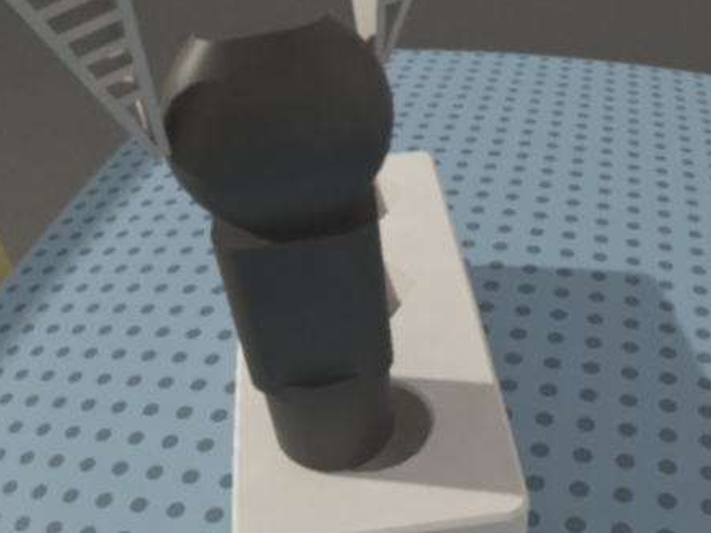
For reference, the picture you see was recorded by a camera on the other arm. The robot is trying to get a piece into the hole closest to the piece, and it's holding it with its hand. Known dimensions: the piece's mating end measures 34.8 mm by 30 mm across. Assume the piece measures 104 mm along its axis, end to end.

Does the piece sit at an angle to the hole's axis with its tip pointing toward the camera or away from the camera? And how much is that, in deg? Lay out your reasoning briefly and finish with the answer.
If it were straight, the piece would be seen about 44° from end-on
It's seen about 44° from end-on
Its top leans 44 - 44 = 0°
Final answer: 0°
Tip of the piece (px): [336, 428]
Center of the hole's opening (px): [370, 422]
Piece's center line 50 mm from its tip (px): [304, 265]

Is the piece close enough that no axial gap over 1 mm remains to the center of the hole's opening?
Yes
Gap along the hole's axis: 0.1 mm
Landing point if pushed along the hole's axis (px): [336, 428]
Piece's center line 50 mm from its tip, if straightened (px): [304, 265]
